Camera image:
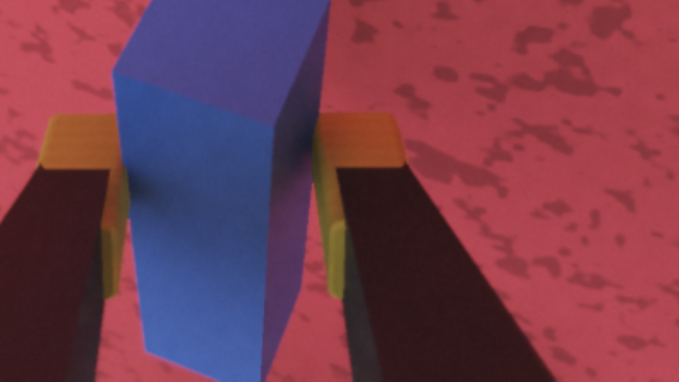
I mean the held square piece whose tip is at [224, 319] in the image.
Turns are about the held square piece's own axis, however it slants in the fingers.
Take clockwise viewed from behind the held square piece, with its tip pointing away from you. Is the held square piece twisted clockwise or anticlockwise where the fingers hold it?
clockwise

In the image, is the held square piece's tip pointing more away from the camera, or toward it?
away

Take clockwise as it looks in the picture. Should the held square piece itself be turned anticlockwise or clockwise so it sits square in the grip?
anticlockwise

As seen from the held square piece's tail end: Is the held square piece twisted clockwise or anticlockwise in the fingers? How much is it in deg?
22 deg clockwise

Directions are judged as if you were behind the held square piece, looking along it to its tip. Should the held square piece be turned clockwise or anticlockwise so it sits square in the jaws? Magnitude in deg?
22 deg anticlockwise
